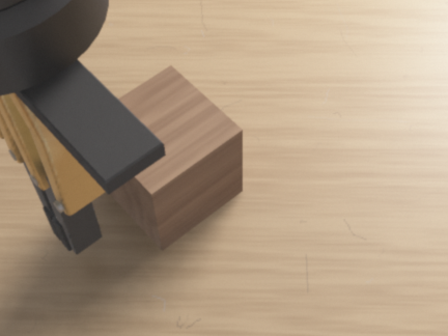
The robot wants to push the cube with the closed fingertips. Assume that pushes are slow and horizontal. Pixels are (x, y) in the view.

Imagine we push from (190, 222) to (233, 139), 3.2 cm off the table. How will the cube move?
It slides, and turns counterclockwise by about 20° (seen from above).
